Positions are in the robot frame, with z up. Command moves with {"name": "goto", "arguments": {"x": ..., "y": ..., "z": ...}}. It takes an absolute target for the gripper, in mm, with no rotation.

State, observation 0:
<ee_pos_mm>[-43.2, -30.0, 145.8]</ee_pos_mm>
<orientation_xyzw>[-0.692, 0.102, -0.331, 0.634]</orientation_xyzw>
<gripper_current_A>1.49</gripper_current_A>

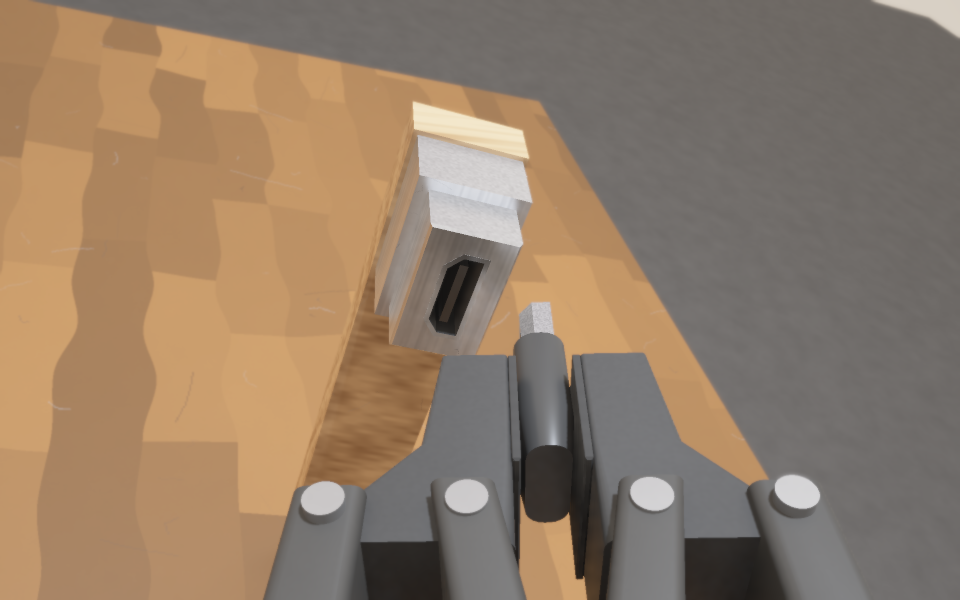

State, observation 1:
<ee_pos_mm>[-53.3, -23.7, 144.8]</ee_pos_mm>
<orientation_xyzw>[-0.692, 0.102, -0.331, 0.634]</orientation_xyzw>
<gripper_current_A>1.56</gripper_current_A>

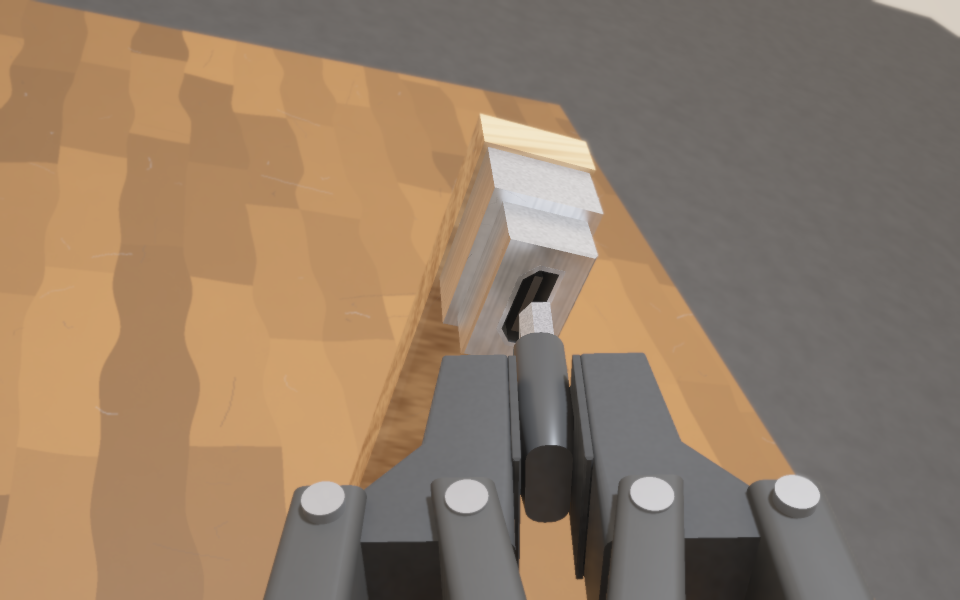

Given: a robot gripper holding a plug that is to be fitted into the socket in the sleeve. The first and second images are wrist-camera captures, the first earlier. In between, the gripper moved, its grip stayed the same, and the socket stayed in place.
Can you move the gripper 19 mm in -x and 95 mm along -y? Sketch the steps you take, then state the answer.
Now at [-53.3, -23.7, 144.8]
Move by [-19.0, -95.0, 0.0]
x: -53.3 - 19.0 = -72.3
y: -23.7 - 95.0 = -118.7
z: 144.8 + 0.0 = 144.8
=> {"name": "goto", "arguments": {"x": -72.3, "y": -118.7, "z": 144.8}}
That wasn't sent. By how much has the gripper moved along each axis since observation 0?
[-10.1, 6.3, -1.0]
